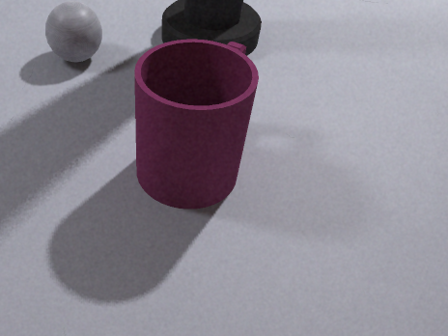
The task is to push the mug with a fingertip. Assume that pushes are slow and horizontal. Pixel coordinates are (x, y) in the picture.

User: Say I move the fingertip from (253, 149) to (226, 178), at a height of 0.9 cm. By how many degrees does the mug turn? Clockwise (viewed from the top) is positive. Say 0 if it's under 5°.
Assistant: 22
